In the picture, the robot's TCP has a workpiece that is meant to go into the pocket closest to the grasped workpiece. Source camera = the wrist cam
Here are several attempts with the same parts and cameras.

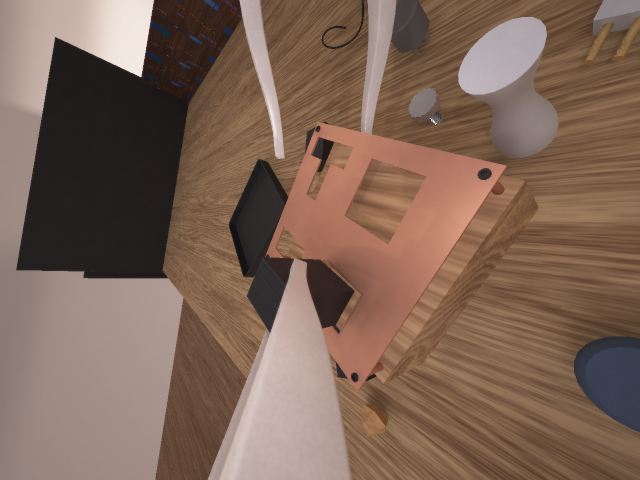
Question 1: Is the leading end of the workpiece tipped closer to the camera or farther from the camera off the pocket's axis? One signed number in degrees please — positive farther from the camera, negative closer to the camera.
4
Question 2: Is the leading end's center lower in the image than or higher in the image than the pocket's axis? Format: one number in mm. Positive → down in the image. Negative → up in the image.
-2.8
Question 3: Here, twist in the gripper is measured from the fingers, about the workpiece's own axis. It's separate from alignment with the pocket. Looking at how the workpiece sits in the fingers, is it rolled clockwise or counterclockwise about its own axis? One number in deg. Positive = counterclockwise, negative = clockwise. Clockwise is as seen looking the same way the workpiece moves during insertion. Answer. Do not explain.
0
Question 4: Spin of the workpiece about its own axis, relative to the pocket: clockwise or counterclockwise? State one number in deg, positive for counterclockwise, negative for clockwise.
0
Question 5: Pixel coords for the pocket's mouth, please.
[330, 294]

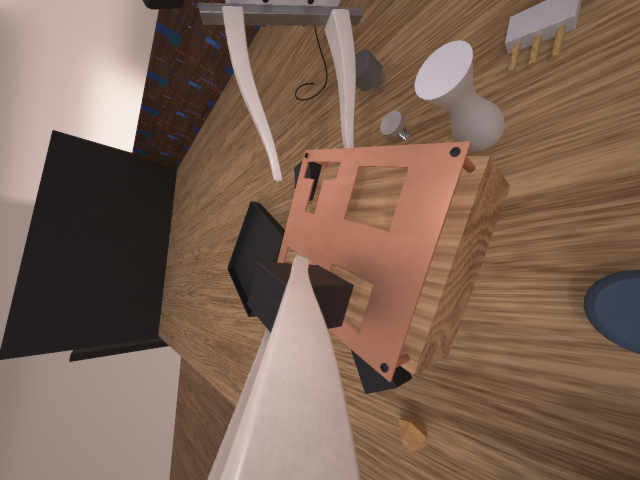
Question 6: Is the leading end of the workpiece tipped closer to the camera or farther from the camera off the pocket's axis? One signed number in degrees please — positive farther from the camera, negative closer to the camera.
0
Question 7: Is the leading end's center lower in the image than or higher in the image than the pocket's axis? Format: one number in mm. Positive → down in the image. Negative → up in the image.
-1.3
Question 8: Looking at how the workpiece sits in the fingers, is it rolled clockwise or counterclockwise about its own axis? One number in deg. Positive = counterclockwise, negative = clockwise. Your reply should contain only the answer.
14
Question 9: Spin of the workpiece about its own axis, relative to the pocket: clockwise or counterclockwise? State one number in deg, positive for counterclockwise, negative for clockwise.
0
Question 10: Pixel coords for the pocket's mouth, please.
[343, 294]

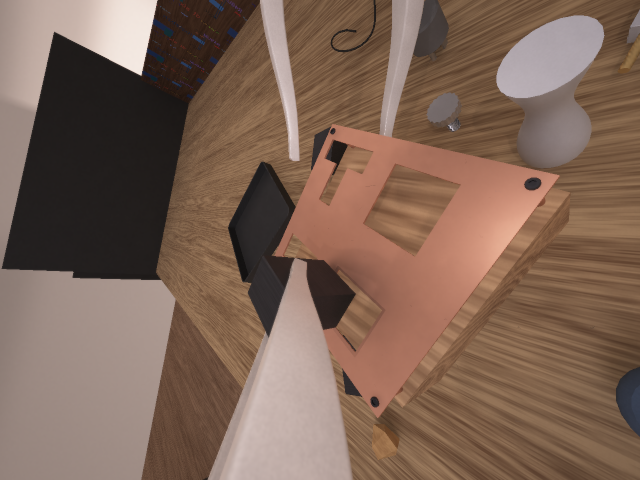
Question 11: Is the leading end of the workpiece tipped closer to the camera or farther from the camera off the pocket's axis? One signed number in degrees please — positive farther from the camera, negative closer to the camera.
-1
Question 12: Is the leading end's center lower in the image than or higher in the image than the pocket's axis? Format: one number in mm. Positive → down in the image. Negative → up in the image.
-10.9
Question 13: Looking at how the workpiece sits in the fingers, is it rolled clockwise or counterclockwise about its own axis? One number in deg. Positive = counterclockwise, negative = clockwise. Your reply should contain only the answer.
-2
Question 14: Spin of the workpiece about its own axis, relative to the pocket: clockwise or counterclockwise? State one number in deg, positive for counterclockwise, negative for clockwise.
-2
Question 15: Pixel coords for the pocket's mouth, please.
[345, 308]

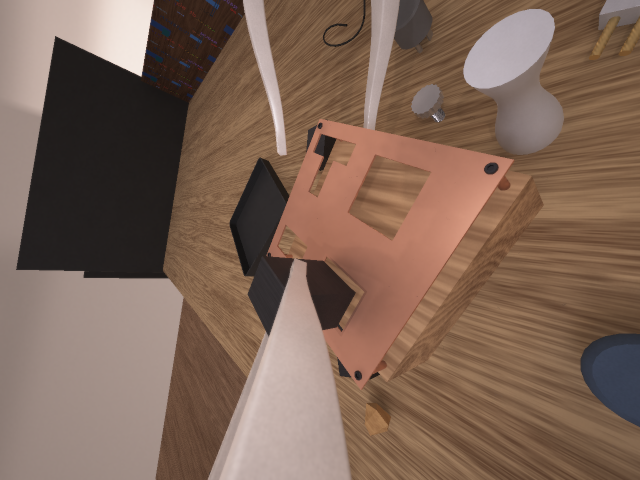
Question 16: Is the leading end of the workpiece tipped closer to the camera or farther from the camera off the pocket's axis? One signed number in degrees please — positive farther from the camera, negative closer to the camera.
0
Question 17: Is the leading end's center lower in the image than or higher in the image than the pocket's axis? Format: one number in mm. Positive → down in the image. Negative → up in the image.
0.0
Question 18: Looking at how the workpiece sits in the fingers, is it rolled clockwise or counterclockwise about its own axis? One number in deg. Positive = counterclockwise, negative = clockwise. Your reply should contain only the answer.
0
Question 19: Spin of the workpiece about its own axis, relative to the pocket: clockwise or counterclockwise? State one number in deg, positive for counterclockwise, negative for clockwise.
0
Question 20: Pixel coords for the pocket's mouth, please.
[332, 292]

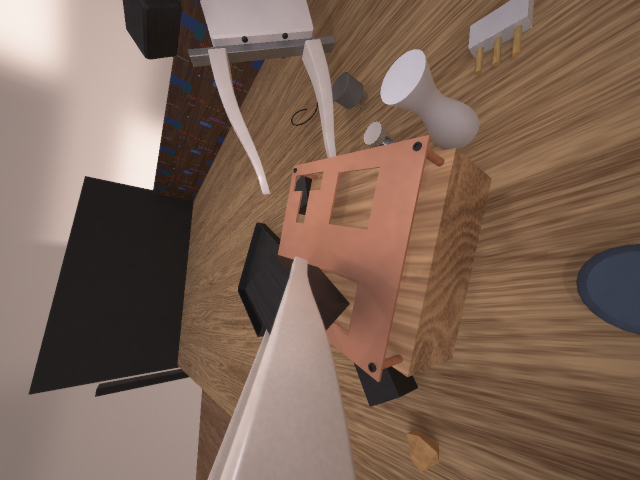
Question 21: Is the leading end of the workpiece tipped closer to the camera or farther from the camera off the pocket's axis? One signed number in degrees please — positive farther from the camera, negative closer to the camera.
19
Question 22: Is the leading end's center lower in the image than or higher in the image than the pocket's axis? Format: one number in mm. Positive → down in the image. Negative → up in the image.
0.9
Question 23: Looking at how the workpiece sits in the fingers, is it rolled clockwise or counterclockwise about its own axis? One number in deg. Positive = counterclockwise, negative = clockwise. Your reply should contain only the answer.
-7
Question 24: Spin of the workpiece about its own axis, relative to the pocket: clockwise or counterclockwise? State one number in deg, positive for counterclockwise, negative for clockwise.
-25
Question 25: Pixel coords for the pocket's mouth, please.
[332, 297]
